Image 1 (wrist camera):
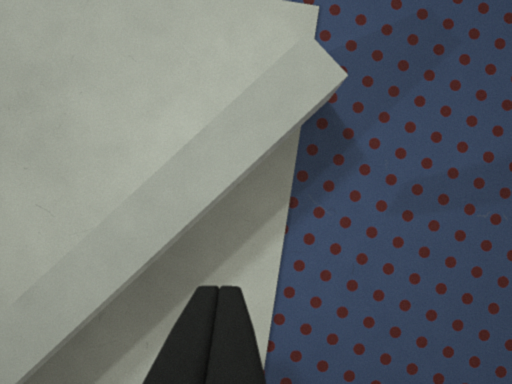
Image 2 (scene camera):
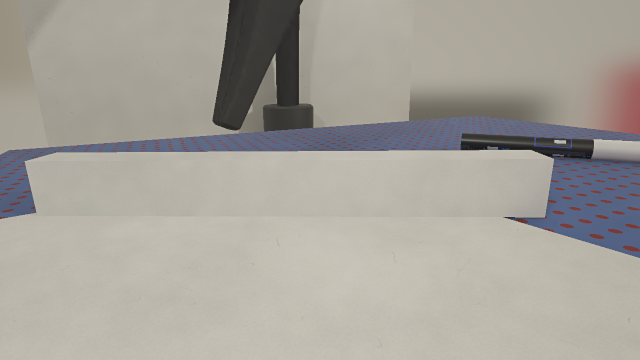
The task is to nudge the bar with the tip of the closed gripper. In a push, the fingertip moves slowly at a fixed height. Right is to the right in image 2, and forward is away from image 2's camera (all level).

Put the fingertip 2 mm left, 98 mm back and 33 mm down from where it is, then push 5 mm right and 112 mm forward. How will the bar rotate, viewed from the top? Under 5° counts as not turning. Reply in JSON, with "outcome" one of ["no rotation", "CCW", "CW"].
{"outcome": "CW"}
